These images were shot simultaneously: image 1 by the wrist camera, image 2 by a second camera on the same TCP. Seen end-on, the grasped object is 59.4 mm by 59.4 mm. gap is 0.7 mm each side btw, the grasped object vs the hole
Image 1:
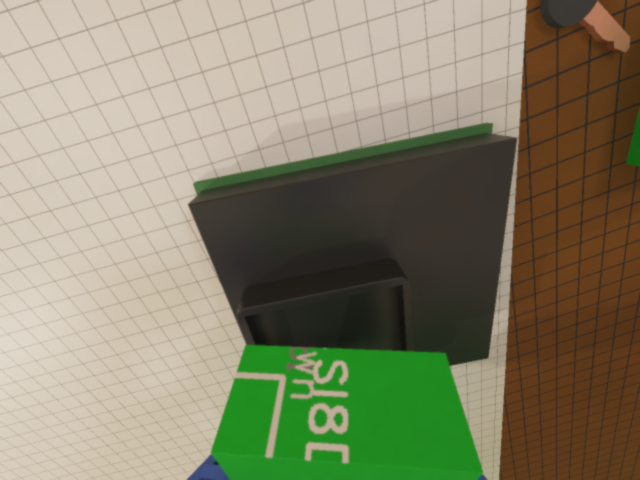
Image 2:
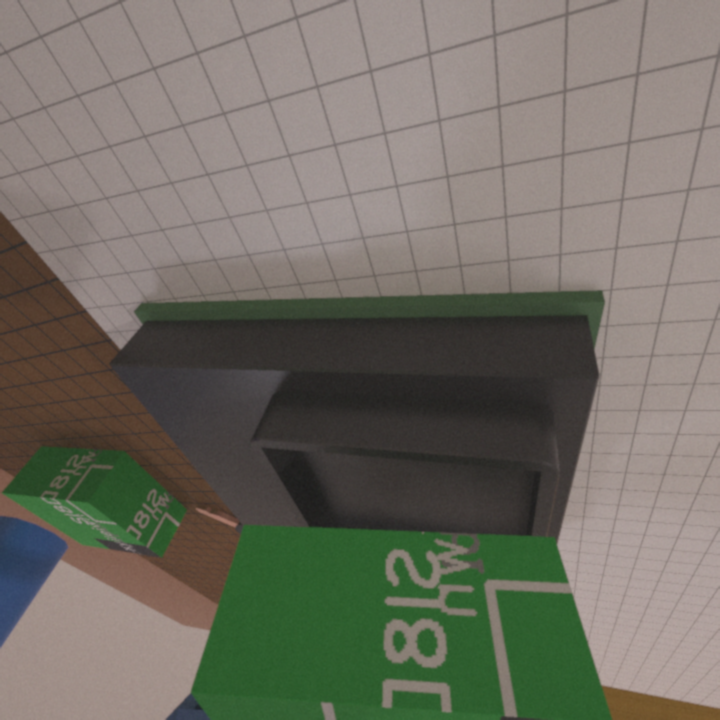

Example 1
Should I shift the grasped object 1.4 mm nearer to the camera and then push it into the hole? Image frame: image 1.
No. That move goes the wrong way. Swing the grasped object's back end 10 degrees to the right and 9 degrees nearer to the camera, pivoting on its leading end. Twist it 8 degrees anticlockwise, as seen from its back end. Shift the grasped object 1.4 mm further from the camera. Then slide it straight in.
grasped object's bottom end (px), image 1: (342, 396)
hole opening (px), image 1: (335, 356)
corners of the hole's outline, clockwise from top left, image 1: (244, 316), (402, 284), (408, 388), (282, 413)
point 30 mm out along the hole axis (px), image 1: (348, 431)
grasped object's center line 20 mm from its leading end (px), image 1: (341, 465)
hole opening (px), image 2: (405, 523)
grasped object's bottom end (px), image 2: (394, 604)
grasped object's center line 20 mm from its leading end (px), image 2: (393, 711)
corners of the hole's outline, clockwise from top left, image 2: (260, 447), (541, 471), (524, 586), (326, 554)
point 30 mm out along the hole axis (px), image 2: (383, 658)
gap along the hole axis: 19.0 mm
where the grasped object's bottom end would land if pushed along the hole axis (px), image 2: (406, 526)
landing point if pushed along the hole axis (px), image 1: (335, 354)
